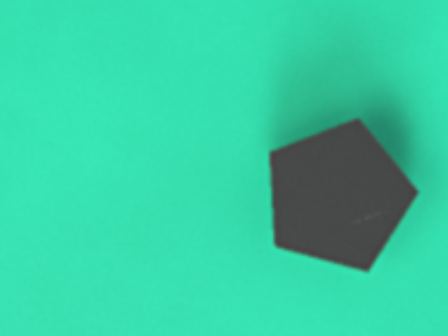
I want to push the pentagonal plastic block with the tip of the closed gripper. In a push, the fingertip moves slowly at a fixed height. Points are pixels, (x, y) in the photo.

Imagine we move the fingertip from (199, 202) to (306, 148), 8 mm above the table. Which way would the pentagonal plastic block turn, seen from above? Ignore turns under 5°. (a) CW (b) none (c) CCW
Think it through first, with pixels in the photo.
In the photo, it goes mostly right.
The center of mass is at (335, 195).
The push's line passes above the center of mass.
Pushing right, above the center of mass, turns it clockwise.
Answer: a
